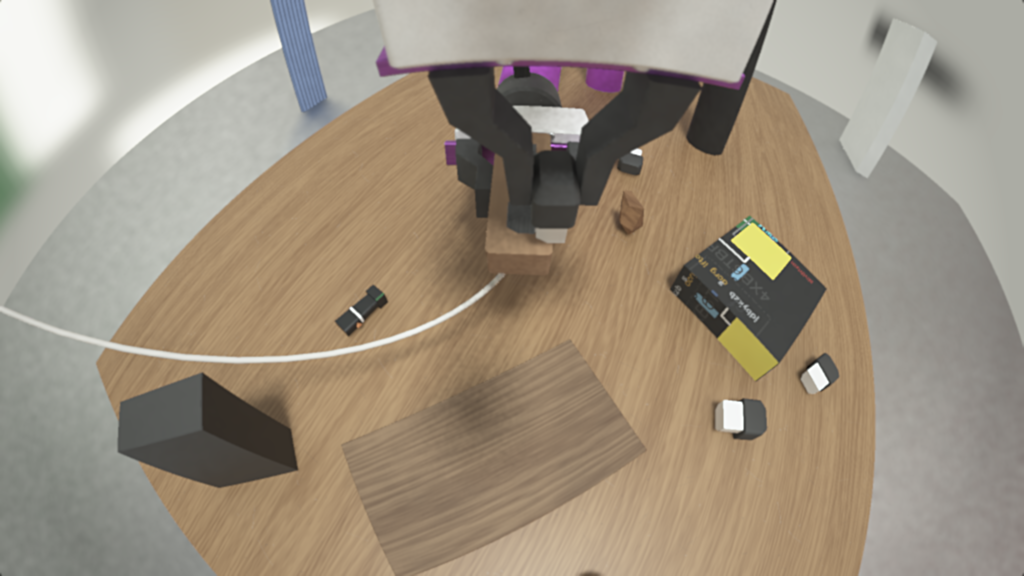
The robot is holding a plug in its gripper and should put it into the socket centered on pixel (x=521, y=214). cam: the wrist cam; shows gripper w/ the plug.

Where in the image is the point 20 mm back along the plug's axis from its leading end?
[552, 197]
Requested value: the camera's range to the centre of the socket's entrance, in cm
16.9 cm
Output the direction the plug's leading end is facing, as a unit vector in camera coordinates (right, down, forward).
[0.02, 0.41, 0.91]
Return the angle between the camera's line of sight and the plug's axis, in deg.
35
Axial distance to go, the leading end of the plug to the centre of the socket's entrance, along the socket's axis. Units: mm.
0.2 mm
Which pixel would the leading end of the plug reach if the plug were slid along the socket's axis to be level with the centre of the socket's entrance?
[549, 224]
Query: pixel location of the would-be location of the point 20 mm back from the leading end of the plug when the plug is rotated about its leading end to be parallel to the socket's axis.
[552, 197]
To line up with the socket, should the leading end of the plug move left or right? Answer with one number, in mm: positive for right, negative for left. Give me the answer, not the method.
-13.1
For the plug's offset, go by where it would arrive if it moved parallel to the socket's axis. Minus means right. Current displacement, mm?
-13.1 mm
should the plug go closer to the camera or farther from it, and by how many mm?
farther from the camera, 4.4 mm
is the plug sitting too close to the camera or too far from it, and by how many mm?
too close to the camera, 4.4 mm
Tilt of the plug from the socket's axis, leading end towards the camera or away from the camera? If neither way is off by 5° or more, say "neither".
neither
